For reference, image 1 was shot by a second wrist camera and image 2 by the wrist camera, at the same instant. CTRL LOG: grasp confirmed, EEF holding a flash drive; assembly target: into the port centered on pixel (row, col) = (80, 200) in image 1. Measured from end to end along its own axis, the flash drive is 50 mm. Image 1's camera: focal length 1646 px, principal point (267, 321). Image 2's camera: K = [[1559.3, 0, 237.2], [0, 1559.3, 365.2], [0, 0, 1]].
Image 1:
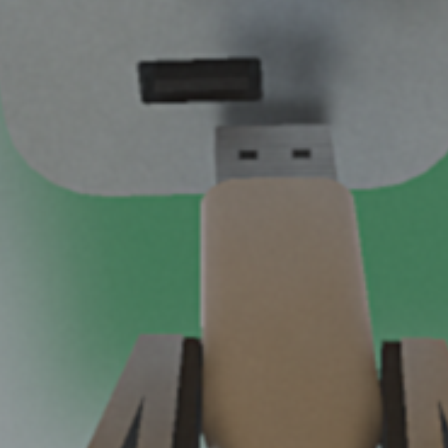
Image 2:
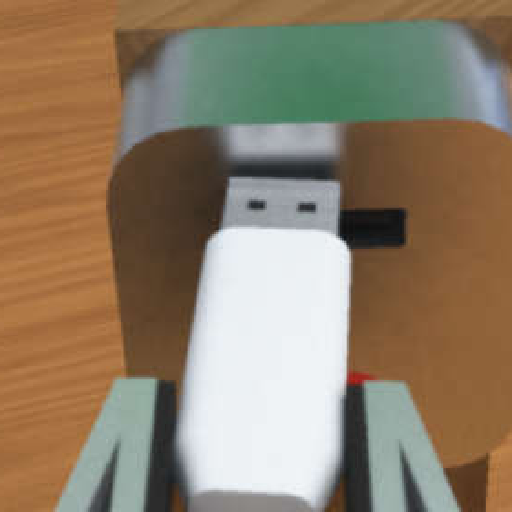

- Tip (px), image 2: (284, 195)
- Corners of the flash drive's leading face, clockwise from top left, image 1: (213, 125), (331, 123), (330, 160), (214, 162)
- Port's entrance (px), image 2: (349, 229)
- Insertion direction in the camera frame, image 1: [0.02, -0.62, 0.78]
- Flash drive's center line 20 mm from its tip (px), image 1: (280, 257)

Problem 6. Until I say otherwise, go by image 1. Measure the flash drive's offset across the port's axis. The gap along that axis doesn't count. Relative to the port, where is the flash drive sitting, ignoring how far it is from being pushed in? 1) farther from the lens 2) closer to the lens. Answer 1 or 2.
1

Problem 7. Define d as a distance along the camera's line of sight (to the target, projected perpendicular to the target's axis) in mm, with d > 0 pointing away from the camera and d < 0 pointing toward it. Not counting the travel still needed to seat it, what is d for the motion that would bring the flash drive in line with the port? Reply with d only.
-5.3
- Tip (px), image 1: (272, 142)

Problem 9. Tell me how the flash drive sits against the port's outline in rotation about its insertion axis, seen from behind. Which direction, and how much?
Clockwise, 3 degrees

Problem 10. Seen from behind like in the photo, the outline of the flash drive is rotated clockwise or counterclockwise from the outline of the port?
clockwise
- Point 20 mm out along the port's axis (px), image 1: (188, 190)
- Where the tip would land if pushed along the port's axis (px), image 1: (272, 130)
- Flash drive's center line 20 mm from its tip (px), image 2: (273, 304)
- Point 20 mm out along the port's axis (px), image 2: (356, 337)
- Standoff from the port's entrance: 2.4 mm
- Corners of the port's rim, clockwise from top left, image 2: (292, 211), (406, 208), (405, 247), (293, 250)
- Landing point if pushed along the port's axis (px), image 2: (284, 184)

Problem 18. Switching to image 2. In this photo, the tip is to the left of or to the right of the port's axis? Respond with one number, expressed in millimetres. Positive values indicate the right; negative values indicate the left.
-7.0

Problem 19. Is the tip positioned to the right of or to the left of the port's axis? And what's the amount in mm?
7.0 mm left
